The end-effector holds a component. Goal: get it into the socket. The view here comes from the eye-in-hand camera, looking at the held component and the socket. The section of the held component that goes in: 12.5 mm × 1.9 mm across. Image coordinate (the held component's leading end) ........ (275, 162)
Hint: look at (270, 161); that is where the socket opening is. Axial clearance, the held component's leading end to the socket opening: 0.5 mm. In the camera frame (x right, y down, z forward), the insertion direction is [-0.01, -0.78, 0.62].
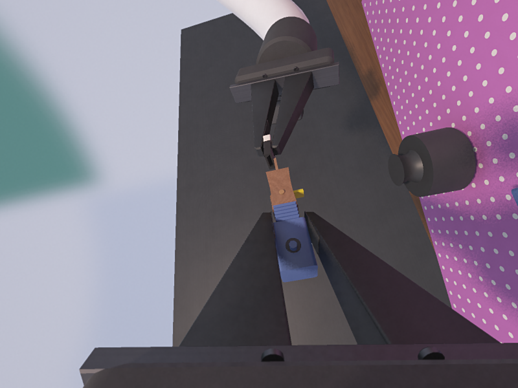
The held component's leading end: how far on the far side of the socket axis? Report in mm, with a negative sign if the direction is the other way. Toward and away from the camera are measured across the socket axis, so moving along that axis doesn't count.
1
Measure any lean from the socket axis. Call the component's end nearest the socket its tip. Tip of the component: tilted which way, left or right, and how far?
6° to the left
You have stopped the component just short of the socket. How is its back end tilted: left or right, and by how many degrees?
Right, 6°
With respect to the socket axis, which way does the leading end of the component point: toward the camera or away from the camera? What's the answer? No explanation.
toward
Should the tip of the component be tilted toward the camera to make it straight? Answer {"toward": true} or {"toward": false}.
{"toward": false}
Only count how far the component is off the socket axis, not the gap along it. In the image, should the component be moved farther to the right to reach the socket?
No
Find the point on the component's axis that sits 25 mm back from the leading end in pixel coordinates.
(280, 186)
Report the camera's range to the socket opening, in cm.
18.8 cm
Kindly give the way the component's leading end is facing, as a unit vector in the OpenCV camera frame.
[-0.11, -0.79, 0.60]
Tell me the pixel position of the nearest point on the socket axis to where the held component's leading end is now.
(270, 162)
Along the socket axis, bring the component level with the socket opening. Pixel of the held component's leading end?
(275, 162)
